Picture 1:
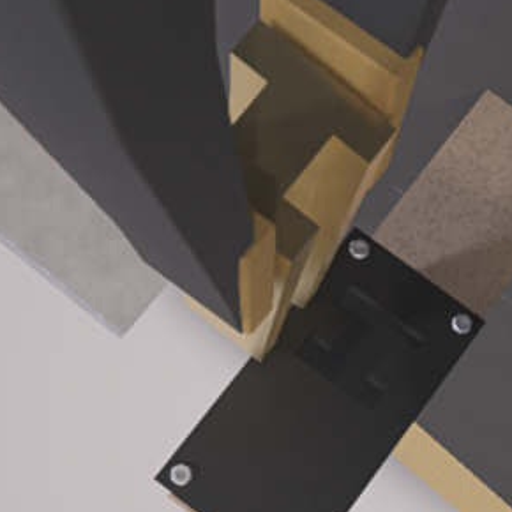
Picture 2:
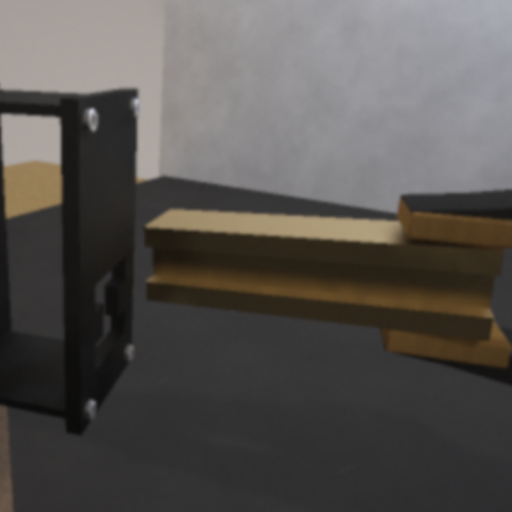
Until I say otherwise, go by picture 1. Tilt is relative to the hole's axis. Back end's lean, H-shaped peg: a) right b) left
a
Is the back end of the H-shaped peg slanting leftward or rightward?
It slants rightward.
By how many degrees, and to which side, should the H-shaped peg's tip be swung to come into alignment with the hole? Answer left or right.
3.5 degrees, right
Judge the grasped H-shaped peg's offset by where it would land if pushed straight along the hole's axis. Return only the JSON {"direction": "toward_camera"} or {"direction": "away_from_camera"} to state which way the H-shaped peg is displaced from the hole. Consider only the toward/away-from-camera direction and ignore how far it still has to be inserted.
{"direction": "away_from_camera"}
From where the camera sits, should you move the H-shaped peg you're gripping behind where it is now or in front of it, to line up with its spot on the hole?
In front
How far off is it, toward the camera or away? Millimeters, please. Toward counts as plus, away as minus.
-5 mm
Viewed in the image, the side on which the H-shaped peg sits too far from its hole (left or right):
Left
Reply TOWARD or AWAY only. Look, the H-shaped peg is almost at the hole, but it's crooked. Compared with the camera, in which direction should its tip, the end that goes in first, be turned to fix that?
TOWARD
